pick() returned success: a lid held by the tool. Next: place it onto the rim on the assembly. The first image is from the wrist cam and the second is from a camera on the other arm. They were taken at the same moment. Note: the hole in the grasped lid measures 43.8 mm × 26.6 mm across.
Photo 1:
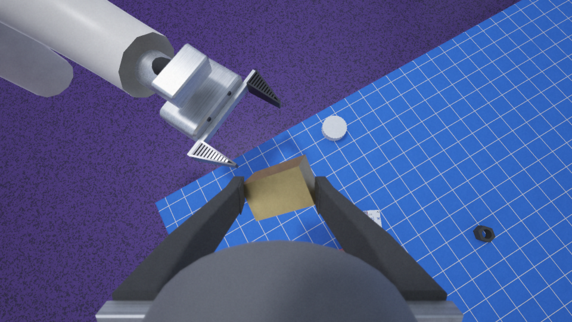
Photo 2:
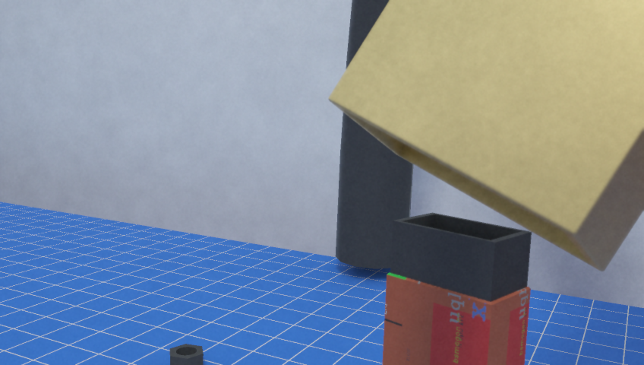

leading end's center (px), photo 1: [286, 179]
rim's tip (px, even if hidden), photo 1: [380, 280]
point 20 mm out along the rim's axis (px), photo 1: [389, 287]
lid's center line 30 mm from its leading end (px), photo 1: [277, 193]
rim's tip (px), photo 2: [460, 225]
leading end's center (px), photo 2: [463, 185]
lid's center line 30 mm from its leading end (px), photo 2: [557, 38]
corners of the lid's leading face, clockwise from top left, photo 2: [327, 99], [573, 235], [603, 272], [396, 154]
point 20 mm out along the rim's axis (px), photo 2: [464, 171]
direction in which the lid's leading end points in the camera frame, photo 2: [-0.53, 0.85, 0.03]
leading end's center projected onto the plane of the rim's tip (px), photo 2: [452, 360]
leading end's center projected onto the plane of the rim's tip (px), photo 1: [286, 184]

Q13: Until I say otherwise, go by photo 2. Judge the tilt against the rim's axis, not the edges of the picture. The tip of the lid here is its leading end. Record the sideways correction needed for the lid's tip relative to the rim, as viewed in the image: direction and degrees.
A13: Right, 28°

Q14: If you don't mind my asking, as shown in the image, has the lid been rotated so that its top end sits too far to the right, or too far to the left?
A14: Its top end sits 28° too far to the right.

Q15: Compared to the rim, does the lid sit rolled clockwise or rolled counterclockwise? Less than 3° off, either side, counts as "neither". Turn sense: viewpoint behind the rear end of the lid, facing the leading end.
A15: counterclockwise

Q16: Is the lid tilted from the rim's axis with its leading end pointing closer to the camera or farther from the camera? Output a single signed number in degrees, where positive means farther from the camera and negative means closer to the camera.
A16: -13

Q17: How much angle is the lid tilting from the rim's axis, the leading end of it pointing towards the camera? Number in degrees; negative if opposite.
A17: 13

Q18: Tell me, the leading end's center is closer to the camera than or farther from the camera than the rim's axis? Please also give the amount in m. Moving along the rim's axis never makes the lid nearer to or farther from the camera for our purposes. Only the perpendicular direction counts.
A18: closer, 0.120 m

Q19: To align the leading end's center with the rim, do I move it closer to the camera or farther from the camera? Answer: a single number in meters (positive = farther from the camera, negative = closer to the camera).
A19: 0.120

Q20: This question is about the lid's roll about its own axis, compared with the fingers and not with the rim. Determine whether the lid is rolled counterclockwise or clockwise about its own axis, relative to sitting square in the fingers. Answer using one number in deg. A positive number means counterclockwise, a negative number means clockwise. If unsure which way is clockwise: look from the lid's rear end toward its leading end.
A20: 23

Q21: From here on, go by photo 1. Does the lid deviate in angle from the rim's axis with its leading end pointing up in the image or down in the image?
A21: up

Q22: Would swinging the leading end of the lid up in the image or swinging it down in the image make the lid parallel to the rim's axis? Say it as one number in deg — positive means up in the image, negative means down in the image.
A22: -28
